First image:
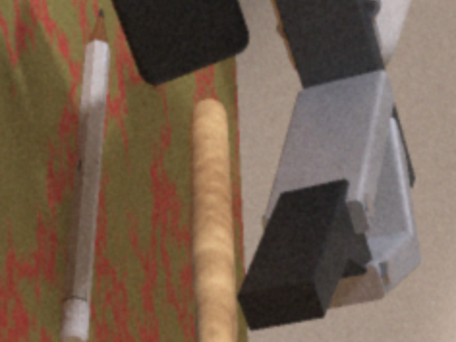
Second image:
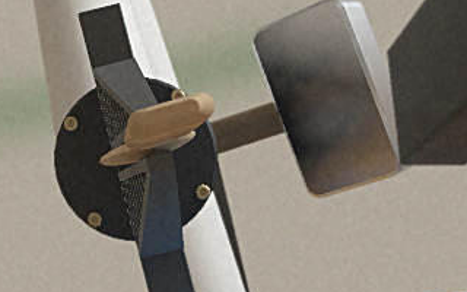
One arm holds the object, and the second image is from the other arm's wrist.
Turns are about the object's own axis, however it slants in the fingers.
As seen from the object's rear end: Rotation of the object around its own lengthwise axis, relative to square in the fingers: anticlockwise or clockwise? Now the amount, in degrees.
Clockwise, 2°
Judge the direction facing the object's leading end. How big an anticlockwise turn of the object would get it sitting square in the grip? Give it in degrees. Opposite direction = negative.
-2
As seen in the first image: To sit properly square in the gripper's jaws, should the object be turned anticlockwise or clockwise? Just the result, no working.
Anticlockwise
